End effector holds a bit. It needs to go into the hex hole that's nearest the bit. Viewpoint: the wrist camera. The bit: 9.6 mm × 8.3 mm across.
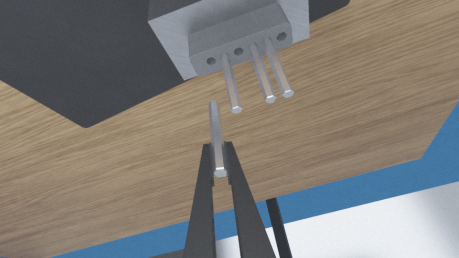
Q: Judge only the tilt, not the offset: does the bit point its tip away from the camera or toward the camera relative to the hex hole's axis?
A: Away
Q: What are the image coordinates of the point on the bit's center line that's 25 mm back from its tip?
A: [215, 119]
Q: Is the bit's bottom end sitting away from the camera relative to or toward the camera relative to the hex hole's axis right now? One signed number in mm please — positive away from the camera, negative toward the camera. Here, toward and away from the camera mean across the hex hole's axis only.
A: 4
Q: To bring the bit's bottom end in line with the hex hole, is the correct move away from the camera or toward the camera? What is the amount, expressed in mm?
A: Toward, 4 mm
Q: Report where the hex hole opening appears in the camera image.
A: [211, 61]
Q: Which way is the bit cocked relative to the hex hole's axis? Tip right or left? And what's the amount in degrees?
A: Right, 1°
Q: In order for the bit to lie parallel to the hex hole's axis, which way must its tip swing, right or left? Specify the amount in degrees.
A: Left, 1°
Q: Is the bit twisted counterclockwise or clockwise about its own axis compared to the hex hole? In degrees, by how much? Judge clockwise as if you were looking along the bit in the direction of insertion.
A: Unclear from this view: probably between 39° clockwise and 8° clockwise. A closer look or another angle would help.
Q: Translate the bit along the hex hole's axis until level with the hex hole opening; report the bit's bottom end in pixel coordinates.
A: [207, 65]
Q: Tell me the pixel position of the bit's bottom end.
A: [213, 104]
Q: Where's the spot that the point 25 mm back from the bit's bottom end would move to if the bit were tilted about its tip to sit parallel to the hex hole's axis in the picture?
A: [217, 126]
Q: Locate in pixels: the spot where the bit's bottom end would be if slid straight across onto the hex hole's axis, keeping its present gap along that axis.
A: [217, 100]
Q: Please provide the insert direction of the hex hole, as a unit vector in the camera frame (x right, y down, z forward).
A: [-0.15, -0.79, 0.59]
